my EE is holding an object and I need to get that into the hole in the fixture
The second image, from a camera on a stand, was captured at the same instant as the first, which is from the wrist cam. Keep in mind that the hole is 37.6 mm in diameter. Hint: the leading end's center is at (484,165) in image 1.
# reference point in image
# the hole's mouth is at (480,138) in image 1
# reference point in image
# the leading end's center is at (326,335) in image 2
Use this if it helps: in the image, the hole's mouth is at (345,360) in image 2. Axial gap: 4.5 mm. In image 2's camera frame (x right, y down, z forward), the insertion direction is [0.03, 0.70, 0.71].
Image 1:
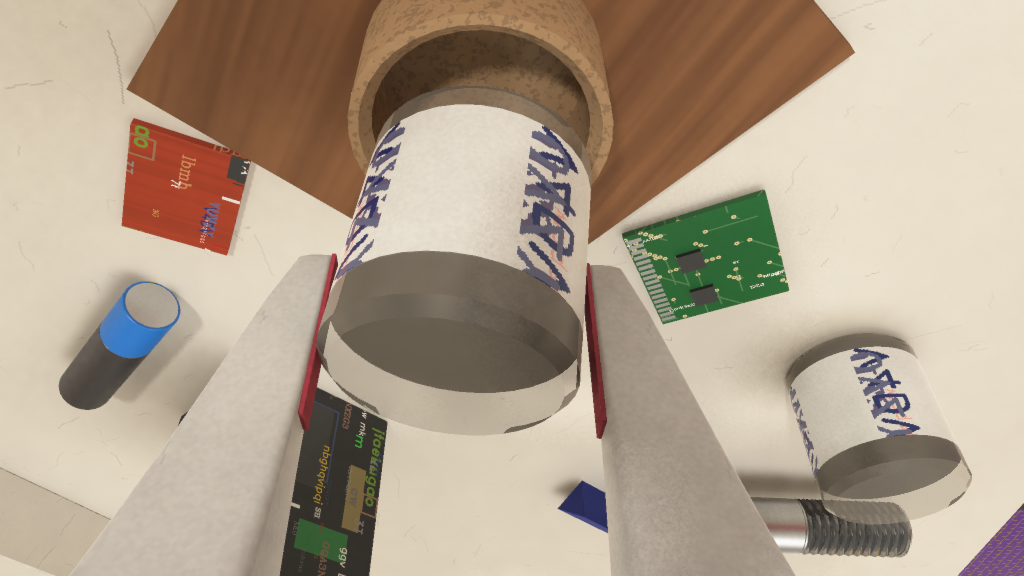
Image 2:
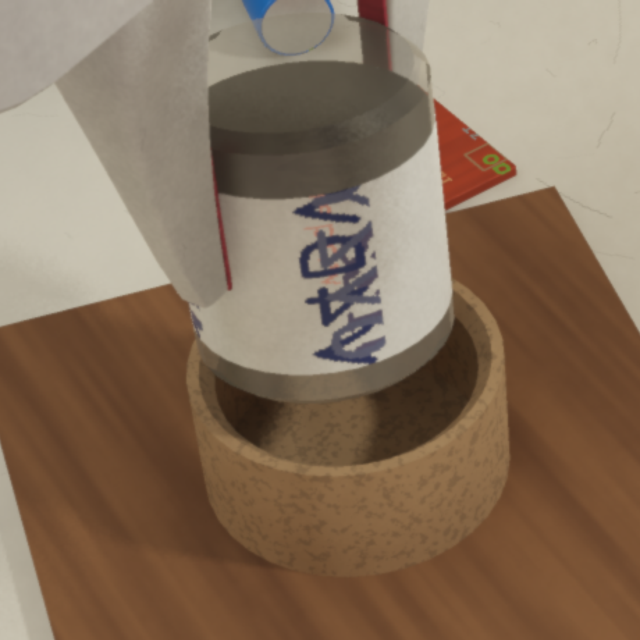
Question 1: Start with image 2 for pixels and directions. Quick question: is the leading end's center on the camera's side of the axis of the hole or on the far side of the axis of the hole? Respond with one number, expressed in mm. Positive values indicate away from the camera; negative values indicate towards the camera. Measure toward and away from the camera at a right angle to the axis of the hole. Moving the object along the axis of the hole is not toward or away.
1
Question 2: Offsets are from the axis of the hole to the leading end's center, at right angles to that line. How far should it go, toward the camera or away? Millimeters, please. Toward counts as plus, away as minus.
+1 mm
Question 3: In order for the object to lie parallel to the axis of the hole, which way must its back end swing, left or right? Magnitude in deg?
Right, 0.6°
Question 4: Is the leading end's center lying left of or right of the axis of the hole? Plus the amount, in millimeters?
Left, 2 mm
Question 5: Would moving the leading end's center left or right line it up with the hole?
Right
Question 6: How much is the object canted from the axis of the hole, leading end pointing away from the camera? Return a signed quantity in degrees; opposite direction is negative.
-8.3
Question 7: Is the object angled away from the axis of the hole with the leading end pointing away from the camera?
No
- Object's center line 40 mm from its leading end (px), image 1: (447,371)
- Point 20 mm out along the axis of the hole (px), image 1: (478,218)
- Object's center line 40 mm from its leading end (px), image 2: (292,83)
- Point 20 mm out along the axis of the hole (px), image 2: (332,253)
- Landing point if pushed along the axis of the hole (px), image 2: (329,358)
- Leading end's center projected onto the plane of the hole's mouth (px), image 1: (484,148)
